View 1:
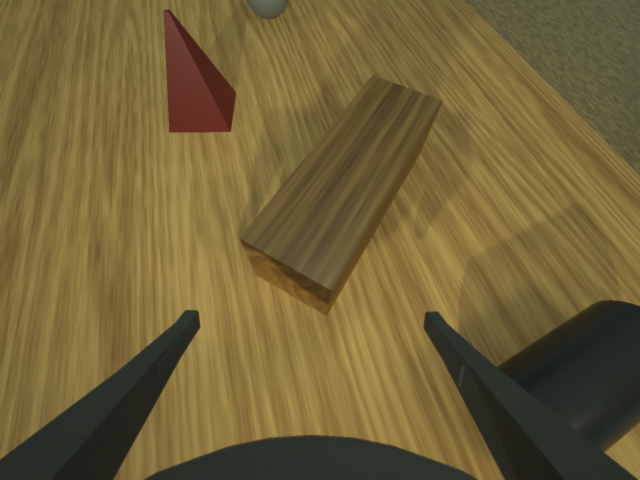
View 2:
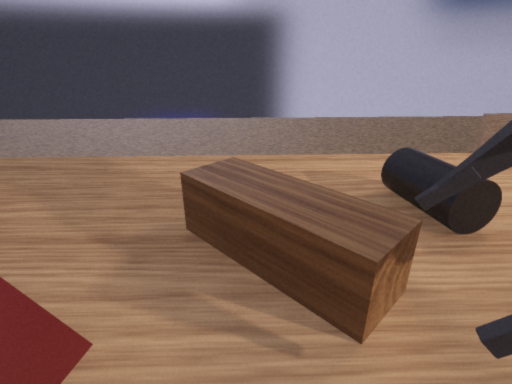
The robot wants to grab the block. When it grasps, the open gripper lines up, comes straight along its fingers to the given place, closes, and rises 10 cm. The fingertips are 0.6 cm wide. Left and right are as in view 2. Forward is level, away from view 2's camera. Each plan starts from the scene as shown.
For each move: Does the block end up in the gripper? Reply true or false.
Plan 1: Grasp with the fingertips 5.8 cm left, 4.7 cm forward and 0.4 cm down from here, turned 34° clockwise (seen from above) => true
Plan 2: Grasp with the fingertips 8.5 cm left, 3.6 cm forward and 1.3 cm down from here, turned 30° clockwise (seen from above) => true
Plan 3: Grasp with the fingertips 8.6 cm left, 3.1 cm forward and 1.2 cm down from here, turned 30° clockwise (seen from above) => true
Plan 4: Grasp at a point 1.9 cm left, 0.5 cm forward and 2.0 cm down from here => false
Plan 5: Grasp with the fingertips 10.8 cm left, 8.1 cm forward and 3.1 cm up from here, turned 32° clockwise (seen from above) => false
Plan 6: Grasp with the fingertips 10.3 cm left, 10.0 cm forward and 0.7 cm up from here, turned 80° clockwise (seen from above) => false
